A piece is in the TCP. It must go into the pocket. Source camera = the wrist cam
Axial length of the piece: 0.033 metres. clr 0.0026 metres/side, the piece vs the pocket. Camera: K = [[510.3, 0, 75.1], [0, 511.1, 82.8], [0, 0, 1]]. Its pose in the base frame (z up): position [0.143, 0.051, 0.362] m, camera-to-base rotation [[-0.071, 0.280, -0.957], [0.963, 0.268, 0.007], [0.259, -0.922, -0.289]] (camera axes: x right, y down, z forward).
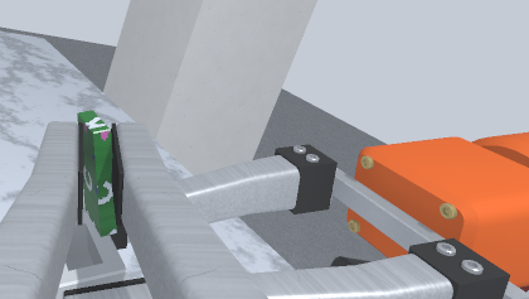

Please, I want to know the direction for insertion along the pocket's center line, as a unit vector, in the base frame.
[-0.07, 0.33, -0.94]

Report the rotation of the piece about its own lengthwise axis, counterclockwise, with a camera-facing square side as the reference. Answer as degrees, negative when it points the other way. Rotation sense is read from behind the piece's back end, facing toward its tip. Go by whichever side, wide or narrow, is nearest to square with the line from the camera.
17

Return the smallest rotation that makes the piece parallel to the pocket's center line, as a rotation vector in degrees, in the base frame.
[0, 0, 0]

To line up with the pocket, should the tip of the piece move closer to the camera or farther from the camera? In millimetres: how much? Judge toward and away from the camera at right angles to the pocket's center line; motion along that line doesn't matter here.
Closer, 0.1 mm

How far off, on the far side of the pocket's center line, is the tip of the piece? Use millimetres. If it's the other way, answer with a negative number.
0.1

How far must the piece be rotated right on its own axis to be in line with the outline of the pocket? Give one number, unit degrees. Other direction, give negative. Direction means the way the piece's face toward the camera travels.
-3

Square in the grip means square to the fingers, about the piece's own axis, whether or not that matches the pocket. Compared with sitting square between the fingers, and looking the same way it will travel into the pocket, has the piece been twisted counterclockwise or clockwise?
counterclockwise

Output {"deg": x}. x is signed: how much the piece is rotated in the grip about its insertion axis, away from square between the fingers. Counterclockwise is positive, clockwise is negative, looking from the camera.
{"deg": 17}

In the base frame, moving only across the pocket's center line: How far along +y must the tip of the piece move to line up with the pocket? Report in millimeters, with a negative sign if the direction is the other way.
-6.9

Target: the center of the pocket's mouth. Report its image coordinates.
(77,245)

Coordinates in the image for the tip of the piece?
(100,221)

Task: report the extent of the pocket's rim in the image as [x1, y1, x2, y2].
[54, 223, 103, 271]

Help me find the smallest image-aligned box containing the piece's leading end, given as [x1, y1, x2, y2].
[85, 206, 117, 237]

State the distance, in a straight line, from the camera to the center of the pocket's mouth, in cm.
16.0 cm

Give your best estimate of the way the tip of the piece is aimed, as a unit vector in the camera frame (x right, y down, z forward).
[0.08, 0.94, 0.34]

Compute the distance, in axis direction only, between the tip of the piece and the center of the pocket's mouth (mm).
7.7 mm

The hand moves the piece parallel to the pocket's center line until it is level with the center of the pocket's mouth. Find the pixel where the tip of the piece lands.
(102,243)

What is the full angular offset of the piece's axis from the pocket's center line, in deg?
0 deg
